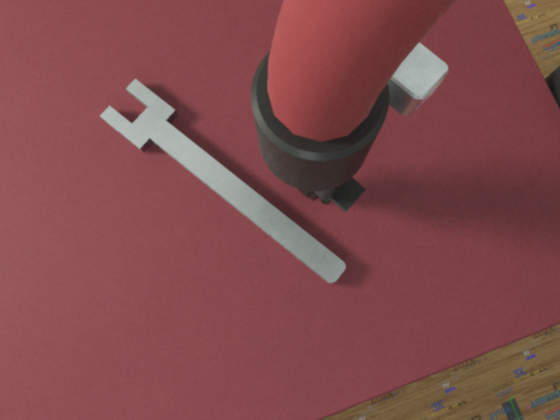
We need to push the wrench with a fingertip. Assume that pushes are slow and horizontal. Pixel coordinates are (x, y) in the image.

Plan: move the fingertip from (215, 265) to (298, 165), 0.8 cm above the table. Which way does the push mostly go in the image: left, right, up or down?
up

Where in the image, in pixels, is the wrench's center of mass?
(215, 176)

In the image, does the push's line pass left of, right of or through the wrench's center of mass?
Right of it

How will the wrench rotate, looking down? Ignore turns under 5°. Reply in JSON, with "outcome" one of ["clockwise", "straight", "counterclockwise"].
{"outcome": "counterclockwise"}
